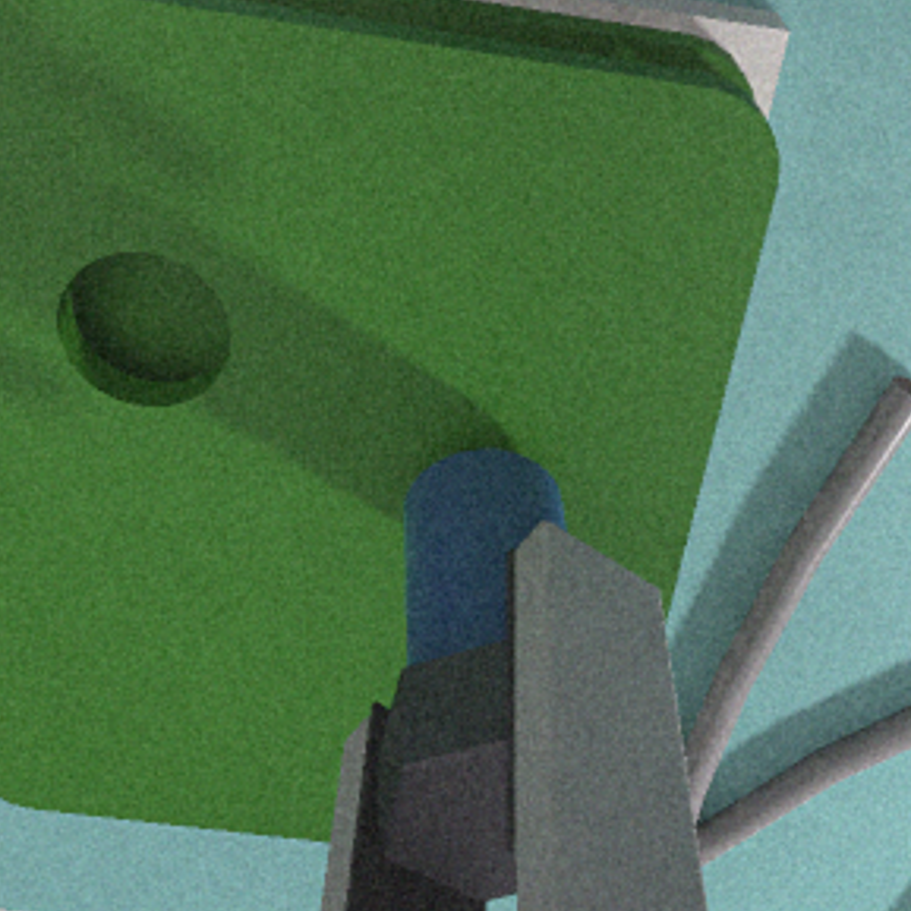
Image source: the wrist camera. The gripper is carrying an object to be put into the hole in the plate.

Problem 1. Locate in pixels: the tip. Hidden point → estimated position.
(481, 498)
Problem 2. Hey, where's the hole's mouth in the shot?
(144, 331)
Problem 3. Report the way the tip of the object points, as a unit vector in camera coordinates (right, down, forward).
[-0.09, -0.60, 0.80]
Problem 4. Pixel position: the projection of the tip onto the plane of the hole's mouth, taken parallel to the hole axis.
(481, 491)
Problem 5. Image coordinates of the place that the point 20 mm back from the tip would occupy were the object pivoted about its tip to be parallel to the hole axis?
(476, 605)
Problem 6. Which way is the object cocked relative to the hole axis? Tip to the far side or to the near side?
near side
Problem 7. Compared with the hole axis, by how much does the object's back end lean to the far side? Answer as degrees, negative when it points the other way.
+7.2
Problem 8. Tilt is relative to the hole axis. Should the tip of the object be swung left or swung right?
It should be swung right.
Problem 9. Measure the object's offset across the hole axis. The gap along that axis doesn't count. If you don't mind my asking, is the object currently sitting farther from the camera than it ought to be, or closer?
farther
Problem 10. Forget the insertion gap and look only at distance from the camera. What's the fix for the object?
Move it toward the camera.
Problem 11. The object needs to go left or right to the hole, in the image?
Left
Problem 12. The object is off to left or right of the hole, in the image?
Right
